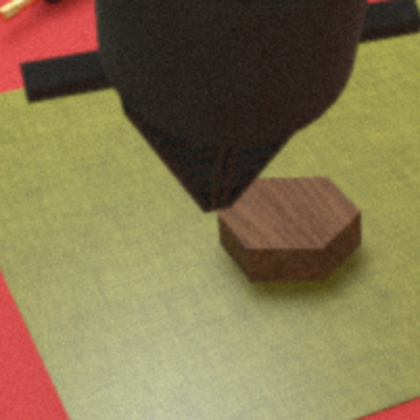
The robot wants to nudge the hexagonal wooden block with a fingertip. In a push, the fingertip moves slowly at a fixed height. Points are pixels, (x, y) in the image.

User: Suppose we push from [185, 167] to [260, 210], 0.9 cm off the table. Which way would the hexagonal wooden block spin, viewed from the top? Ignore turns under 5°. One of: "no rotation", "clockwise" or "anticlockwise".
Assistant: no rotation

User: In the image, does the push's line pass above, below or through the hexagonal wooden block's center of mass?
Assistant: Through it

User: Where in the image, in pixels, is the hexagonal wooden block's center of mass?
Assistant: [289, 227]

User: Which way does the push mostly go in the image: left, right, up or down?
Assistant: right
